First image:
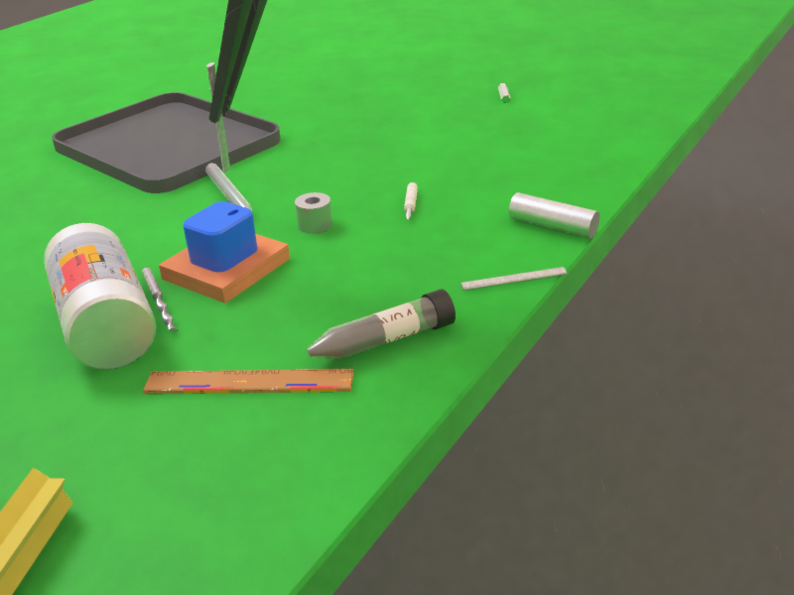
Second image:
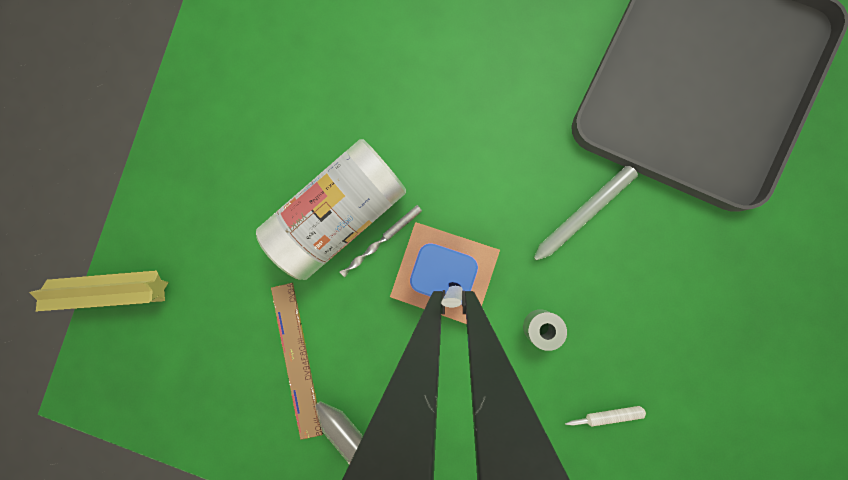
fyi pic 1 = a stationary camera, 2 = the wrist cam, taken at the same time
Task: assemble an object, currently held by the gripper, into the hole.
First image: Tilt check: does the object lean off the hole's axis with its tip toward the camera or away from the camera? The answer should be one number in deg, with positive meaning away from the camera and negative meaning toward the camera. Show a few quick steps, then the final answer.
If it were straight, the object would be seen about 66° from end-on
It's seen about 64° from end-on
Its back end leans 66 - 64 = 2° toward the camera, so its tip points away from the camera
So: 2
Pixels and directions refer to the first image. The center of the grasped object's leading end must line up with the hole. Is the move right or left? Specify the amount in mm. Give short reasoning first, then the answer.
Tip at [226, 169], hole at [233, 212]
Gap along the axis ≈ 31.3 mm
Pushed straight in, it lands at [233, 212]
Its miss has a component of 0.4 px right
Scale that way ≈ 1.5 px/mm
Offset = 0.4 / 1.5 = 0.3 mm
So: 0.3 mm left
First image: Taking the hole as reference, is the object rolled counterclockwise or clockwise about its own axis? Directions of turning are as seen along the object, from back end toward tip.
Counterclockwise
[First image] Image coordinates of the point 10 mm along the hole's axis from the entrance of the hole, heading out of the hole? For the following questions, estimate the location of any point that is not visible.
[231, 199]
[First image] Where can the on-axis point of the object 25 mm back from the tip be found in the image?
[221, 134]
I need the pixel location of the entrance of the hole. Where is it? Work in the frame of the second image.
[454, 286]
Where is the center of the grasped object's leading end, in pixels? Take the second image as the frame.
[455, 288]
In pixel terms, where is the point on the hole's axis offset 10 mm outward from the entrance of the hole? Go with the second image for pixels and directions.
[454, 287]
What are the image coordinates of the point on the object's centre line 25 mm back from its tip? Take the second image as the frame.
[454, 292]
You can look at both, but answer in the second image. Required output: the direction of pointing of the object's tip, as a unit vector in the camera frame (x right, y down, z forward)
[0.11, 0.06, 0.99]
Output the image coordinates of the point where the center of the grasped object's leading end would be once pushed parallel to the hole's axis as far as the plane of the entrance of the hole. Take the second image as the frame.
[455, 286]
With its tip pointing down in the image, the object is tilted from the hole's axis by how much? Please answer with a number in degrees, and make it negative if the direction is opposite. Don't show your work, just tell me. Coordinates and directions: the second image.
-1
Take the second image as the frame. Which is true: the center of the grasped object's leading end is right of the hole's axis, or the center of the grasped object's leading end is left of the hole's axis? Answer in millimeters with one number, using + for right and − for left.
0.2
